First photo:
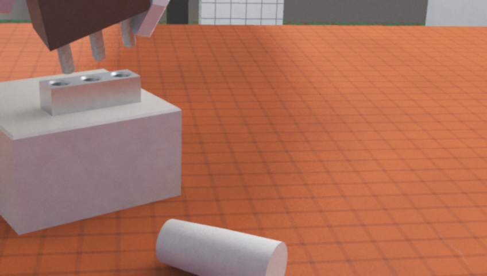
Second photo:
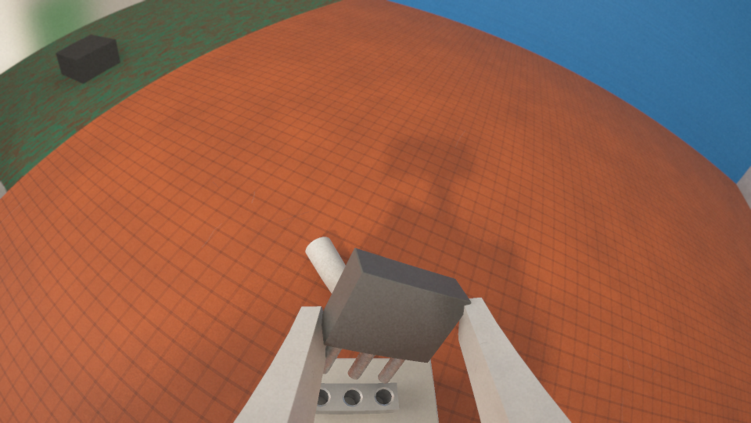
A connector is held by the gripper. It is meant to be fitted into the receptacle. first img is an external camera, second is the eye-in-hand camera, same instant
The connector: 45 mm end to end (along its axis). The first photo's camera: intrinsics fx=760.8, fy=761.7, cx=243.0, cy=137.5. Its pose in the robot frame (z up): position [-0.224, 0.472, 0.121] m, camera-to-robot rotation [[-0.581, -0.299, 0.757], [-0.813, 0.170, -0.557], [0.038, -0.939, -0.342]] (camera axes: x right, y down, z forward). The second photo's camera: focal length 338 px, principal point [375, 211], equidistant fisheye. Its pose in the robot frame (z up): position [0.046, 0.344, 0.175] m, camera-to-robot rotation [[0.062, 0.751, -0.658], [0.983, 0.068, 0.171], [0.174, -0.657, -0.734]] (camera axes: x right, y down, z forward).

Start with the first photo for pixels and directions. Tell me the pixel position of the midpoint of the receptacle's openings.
[90, 78]
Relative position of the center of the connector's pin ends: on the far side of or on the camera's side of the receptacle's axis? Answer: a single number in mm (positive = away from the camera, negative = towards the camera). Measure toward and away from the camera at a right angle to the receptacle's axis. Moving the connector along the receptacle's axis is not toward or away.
-5.9
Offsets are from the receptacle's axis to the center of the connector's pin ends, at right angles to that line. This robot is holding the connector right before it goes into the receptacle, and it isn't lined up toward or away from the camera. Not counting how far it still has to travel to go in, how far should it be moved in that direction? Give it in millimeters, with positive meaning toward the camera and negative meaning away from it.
-5.9 mm
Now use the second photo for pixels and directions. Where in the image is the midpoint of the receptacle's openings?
[352, 397]
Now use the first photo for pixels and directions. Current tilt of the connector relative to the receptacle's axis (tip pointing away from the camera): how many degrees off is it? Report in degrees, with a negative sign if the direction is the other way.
+31
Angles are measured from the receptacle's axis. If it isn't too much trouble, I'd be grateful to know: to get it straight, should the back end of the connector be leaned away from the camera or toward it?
Away
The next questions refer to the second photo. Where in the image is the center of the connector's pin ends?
[353, 374]
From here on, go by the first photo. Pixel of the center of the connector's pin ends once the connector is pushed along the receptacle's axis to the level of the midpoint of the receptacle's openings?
[100, 82]
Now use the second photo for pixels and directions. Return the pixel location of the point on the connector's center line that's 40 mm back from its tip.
[407, 290]
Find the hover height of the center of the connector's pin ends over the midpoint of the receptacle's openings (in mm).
9.8 mm
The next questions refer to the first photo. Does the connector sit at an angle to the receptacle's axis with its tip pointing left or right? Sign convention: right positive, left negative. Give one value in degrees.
+6
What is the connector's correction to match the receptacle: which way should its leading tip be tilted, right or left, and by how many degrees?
Left, 6 degrees
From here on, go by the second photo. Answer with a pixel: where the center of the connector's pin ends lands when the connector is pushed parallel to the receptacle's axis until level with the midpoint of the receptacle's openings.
[350, 380]
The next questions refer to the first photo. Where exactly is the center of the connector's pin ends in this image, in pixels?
[99, 55]
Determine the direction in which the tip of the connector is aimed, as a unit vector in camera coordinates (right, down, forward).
[-0.03, 0.62, 0.79]
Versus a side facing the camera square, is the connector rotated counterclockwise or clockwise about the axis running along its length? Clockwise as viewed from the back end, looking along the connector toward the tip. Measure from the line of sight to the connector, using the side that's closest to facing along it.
counterclockwise
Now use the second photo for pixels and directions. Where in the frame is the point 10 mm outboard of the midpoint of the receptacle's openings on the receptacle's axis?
[355, 392]
